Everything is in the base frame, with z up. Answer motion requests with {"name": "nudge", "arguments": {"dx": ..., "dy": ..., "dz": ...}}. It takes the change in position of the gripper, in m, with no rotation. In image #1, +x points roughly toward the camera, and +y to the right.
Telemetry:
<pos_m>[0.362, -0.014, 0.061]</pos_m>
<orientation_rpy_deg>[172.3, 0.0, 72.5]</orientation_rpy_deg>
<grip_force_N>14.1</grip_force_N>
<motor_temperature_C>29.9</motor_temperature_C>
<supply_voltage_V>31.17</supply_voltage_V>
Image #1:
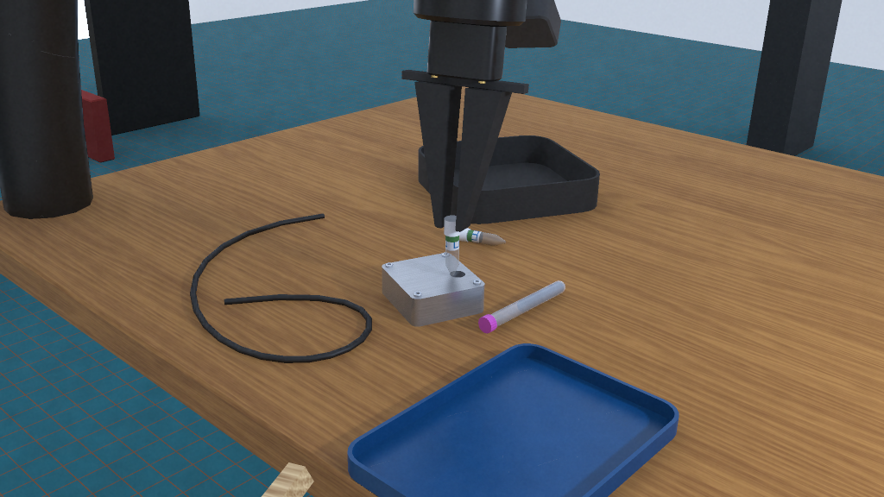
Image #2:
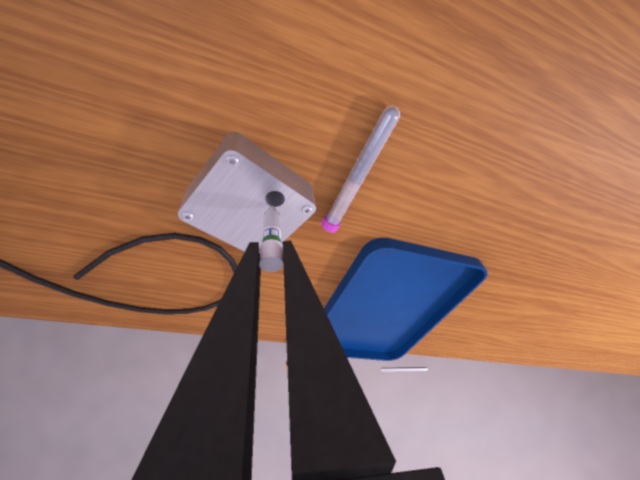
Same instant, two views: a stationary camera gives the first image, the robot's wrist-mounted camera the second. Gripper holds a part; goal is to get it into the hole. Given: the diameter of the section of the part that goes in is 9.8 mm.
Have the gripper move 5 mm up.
{"name": "nudge", "arguments": {"dx": 0.000, "dy": 0.000, "dz": 0.005}}
